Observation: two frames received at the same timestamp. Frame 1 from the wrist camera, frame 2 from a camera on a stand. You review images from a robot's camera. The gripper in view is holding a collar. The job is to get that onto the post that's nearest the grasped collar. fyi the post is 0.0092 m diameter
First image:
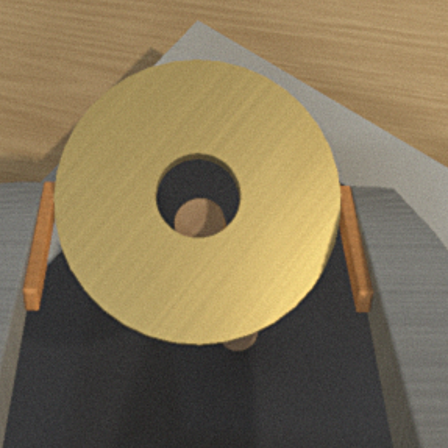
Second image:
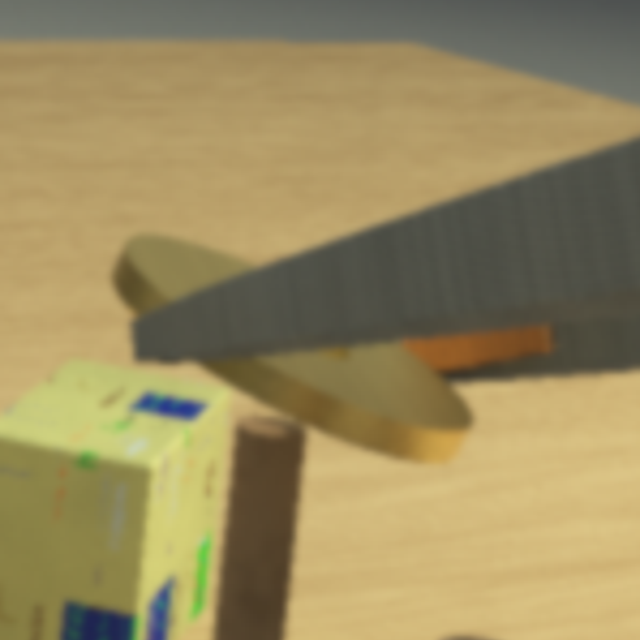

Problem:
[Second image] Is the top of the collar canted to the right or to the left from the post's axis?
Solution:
right
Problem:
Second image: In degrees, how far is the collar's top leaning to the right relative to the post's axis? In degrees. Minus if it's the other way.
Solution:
19
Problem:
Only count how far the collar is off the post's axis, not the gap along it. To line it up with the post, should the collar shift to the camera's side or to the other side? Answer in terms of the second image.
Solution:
the camera's side
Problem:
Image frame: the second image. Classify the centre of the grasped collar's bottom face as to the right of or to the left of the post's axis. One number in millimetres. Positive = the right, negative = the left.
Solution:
0.5
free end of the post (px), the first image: (199, 221)
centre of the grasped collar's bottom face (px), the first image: (197, 200)
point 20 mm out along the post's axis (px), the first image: (180, 168)
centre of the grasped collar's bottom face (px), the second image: (282, 361)
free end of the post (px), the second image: (271, 426)
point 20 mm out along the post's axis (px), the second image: (288, 272)
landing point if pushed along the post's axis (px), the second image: (275, 424)
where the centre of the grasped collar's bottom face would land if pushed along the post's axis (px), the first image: (204, 220)
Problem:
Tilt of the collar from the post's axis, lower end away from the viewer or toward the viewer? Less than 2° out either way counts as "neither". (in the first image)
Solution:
away
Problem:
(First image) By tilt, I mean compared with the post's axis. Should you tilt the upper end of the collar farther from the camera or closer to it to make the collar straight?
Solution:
farther
